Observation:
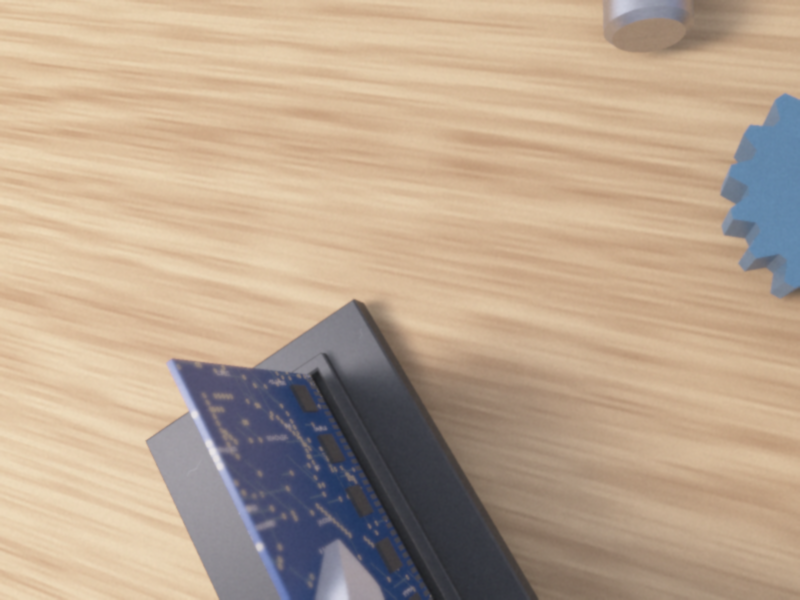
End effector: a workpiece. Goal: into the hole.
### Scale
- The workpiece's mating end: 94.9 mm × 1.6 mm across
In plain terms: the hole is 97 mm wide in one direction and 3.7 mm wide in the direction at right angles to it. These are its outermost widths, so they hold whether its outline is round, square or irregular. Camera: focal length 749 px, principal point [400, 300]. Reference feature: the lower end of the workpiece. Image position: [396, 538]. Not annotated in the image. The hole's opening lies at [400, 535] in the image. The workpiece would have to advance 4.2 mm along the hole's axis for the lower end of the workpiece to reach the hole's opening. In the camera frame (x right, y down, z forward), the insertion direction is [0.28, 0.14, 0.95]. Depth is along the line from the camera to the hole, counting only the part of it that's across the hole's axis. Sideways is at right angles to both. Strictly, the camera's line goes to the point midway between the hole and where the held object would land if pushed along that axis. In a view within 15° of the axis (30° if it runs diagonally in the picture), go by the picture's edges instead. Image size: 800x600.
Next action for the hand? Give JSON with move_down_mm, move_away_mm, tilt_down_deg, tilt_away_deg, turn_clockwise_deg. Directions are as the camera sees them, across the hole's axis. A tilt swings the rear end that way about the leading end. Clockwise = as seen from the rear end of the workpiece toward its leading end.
{"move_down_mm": 0.0, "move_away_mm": 0.0, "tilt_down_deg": 0, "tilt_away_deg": 0, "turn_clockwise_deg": 0}
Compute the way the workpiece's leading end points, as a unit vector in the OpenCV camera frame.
[0.29, 0.14, 0.95]
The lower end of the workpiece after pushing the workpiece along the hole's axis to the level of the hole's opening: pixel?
[400, 535]
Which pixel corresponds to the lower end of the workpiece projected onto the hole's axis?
[396, 538]
